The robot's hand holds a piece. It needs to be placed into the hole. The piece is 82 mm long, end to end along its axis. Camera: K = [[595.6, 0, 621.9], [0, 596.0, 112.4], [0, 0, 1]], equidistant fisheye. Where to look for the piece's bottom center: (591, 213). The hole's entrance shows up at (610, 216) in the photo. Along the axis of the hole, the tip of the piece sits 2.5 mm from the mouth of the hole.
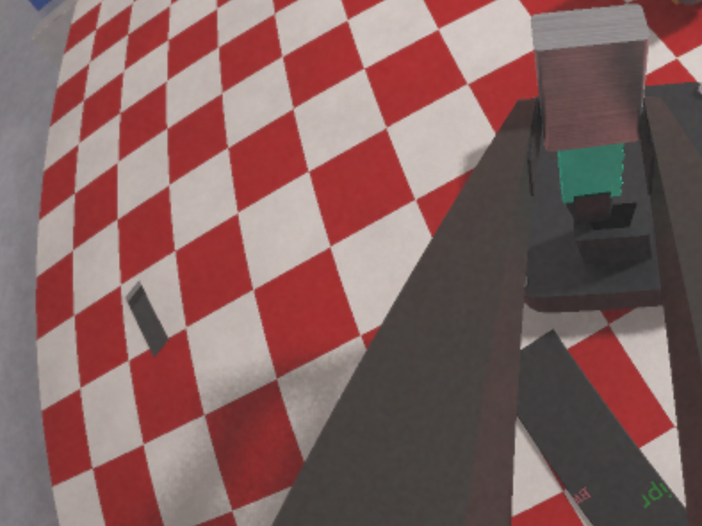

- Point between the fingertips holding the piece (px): (590, 111)

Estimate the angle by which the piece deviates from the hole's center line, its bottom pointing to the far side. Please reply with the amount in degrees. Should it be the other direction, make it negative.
-0.4
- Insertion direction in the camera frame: [0.09, 0.57, 0.82]
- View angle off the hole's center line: 25.7 degrees

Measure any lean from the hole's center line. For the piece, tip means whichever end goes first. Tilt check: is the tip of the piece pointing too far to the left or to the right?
left

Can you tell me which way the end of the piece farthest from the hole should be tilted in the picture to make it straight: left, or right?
Left
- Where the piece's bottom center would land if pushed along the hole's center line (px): (592, 216)

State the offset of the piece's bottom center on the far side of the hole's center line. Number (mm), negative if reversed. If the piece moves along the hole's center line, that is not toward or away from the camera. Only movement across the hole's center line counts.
2

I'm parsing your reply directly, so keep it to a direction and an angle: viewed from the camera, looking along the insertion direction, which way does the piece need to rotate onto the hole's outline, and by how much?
clockwise 7.5°
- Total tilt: 7.7 degrees
